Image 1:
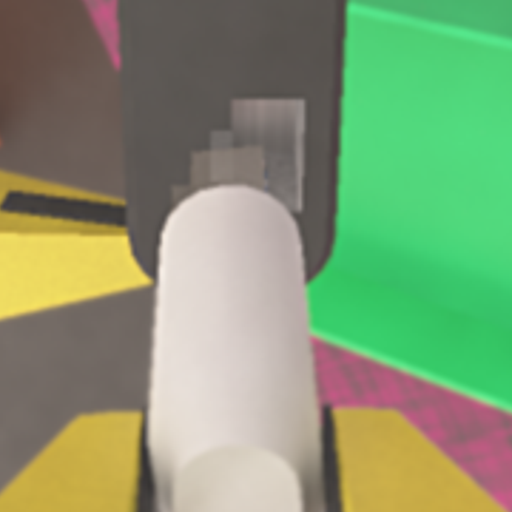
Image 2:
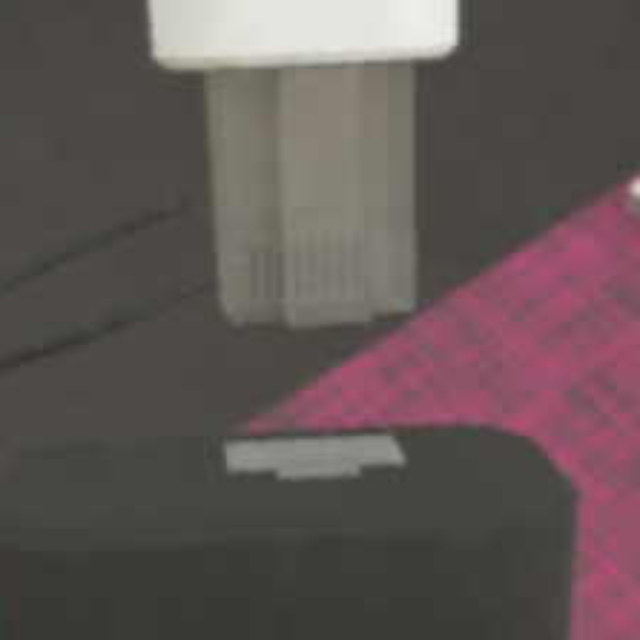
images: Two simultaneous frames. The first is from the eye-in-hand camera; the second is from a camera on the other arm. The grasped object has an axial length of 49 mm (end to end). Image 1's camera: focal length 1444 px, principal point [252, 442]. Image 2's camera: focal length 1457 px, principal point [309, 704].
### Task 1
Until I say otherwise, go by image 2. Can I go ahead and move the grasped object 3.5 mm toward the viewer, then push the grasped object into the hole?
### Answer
No. That move goes the wrong way. Turn the grasped object 6 degrees clockwise, as seen from its rear end. Shift the grasped object 3.5 mm away from the viewer. Then push it straight in.
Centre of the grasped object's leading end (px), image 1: [233, 204]
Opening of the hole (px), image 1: [267, 157]
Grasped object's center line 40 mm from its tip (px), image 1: [238, 445]
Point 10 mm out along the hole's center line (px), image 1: [270, 201]
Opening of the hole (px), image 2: [312, 452]
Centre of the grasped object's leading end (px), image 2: [315, 311]
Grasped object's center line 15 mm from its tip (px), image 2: [306, 60]
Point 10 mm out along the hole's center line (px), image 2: [309, 308]
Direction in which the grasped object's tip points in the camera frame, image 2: [0.04, 0.90, 0.43]
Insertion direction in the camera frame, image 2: [0.03, 0.90, 0.43]
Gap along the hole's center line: 10.4 mm
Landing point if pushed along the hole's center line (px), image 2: [319, 466]
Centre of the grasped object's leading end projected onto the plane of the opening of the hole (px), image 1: [232, 158]
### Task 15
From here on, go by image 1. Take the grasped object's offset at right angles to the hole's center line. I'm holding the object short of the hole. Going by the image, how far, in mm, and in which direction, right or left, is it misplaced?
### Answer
3.5 mm, left
